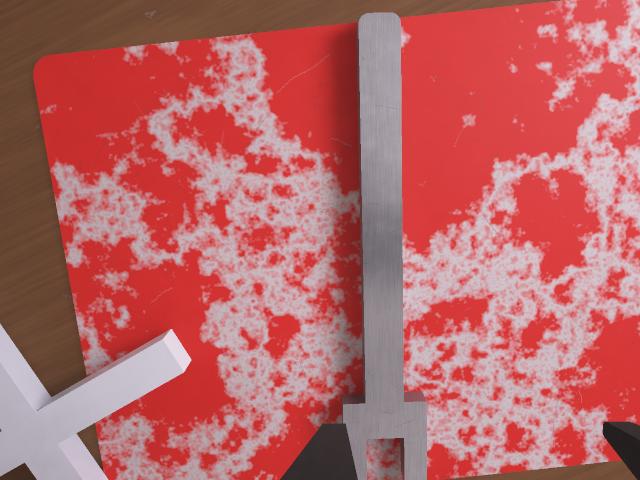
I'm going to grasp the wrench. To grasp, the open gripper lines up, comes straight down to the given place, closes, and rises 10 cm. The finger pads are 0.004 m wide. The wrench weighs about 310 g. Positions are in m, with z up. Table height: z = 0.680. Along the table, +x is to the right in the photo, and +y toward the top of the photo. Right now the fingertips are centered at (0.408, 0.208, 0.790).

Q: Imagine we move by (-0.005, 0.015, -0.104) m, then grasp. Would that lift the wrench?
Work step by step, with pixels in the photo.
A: Open fingertips: (317, 277) and (463, 277)
Their height above the table: 0.006 m
Way in: clear.
The fingers overlap it by 0.004 m from their tips.
Width at the pads: 0.016 m
Once gripped, the pads press on it head-on.
Weight: about 310 g
Center of mass: (381, 282), 0.002 m horizontally from the middle of where it's gripped
The pads can hold that.
Answer: Yes.

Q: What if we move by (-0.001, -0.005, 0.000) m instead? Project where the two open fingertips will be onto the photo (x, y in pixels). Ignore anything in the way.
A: (340, 449) and (596, 447)

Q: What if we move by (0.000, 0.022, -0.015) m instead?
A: (342, 325) and (578, 324)
